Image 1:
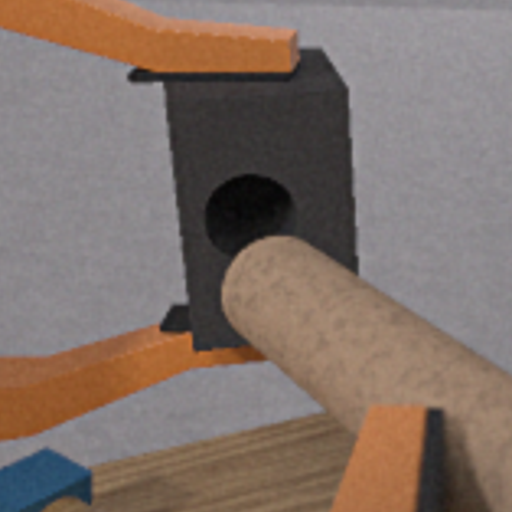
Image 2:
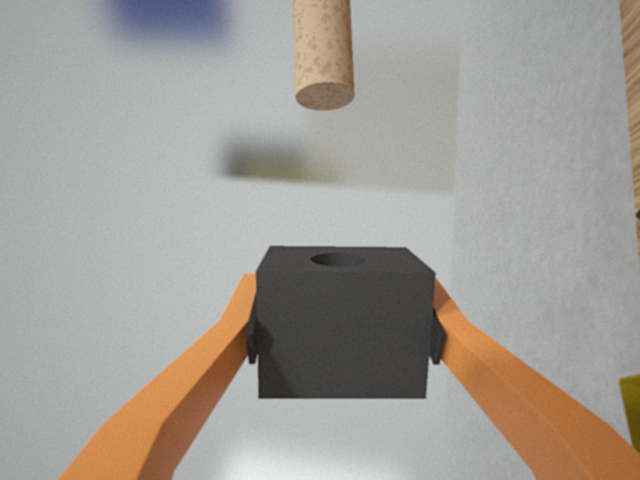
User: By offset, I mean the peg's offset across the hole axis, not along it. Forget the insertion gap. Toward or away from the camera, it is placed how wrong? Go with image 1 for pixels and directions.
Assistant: Too much toward the camera

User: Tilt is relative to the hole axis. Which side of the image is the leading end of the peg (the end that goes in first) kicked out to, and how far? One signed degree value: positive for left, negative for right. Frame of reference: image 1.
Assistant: 17°

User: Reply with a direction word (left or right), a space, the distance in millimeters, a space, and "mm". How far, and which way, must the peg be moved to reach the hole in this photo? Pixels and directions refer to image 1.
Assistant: left 0.9 mm
